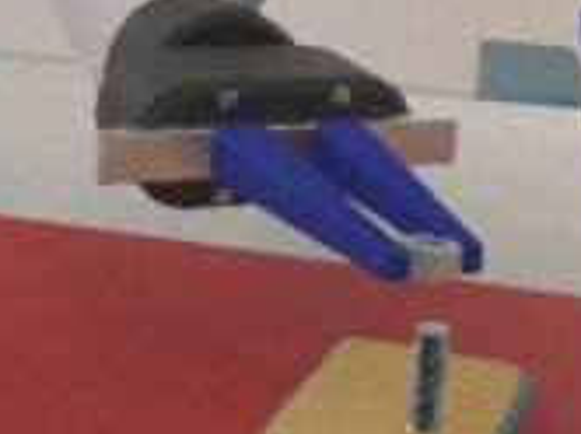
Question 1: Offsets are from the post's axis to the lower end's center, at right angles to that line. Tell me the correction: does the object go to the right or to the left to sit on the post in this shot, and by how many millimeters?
To the right, 2.5 millimeters
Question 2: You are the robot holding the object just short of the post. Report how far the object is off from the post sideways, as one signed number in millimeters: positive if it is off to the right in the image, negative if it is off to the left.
-2.5 mm
